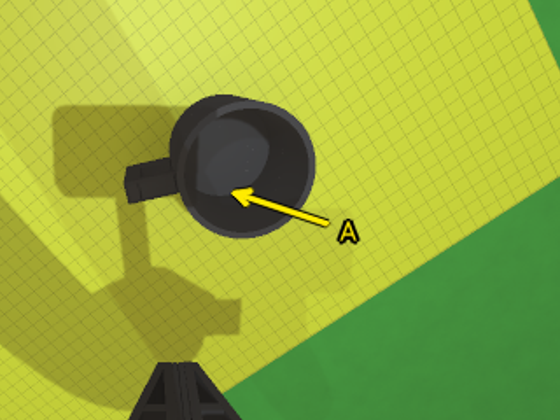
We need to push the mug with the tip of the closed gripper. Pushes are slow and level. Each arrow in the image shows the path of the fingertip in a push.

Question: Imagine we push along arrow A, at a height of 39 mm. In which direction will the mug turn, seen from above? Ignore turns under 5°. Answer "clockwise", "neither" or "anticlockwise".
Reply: clockwise
